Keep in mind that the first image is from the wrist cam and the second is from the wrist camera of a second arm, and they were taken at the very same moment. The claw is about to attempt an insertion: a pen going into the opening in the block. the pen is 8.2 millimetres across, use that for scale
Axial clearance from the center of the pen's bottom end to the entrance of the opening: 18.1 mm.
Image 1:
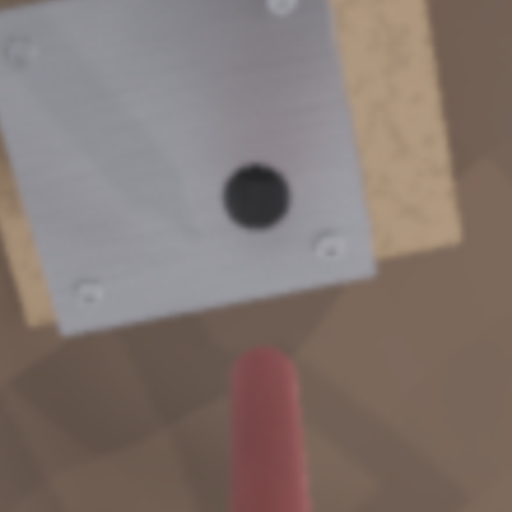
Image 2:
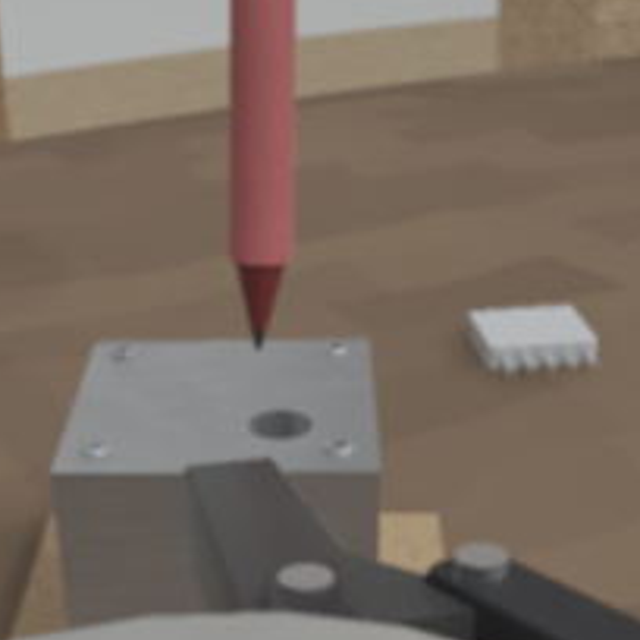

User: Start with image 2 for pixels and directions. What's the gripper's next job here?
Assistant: Tilt the pen's back end 3 deg left and 7 deg toward the camera, pivoting on its leading end. Shift the pen 2.7 mm right and 14.1 mm away from the camera. Then guide it straight in.
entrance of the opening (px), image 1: (256, 197)
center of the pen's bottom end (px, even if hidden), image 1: (261, 350)
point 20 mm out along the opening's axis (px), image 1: (255, 251)
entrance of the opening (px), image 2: (280, 424)
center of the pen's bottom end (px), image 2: (258, 349)
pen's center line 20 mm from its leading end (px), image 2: (261, 196)
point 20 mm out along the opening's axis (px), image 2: (276, 294)
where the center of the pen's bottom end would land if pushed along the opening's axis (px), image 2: (262, 472)
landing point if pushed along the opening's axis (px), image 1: (262, 297)
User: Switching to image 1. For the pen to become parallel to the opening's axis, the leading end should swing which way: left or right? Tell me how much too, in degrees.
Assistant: right, 1 deg
